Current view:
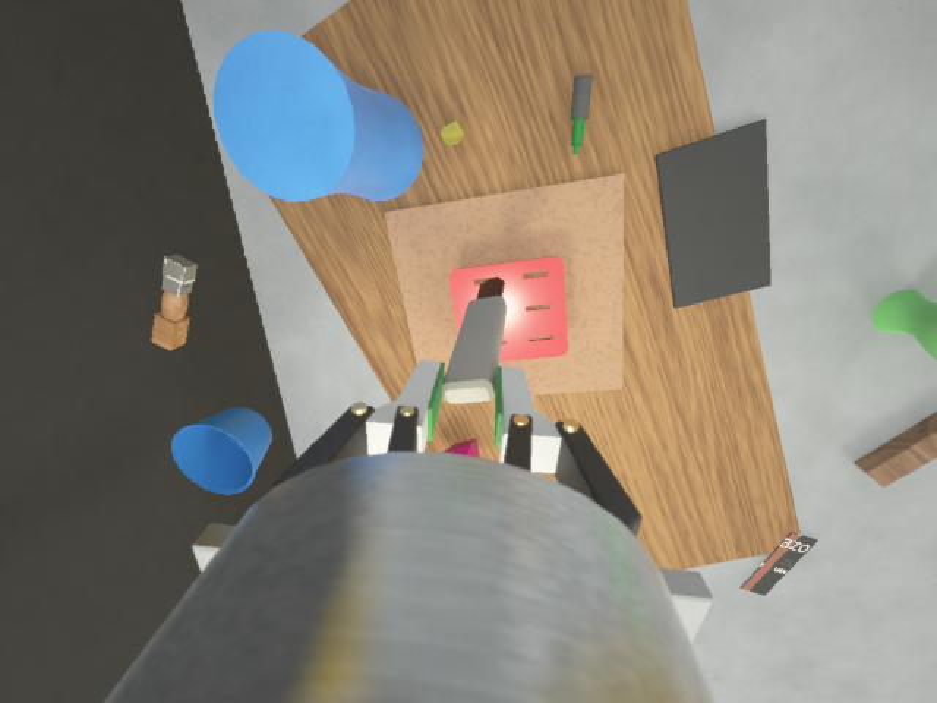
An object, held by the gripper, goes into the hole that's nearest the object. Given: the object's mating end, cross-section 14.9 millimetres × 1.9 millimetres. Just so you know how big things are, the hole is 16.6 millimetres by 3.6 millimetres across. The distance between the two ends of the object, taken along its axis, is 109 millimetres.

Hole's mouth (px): (486, 280)
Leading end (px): (493, 278)
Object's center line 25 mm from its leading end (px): (489, 296)
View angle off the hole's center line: 13°

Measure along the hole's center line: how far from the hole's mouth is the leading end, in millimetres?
Unclear when looking along the axis: about 0 to 24 mm. A side view would help.
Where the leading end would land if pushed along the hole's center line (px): (494, 275)

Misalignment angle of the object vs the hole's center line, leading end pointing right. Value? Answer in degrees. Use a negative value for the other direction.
3

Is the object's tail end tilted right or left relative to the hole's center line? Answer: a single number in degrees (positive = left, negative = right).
3

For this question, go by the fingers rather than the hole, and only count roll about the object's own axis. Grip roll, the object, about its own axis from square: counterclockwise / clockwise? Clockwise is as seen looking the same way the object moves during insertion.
Counterclockwise

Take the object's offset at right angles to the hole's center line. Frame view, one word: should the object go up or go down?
down

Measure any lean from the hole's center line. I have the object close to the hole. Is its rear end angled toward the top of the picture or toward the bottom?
Bottom

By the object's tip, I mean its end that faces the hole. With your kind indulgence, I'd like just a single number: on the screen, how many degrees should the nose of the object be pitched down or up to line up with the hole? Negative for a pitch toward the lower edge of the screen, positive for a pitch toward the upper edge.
-12°
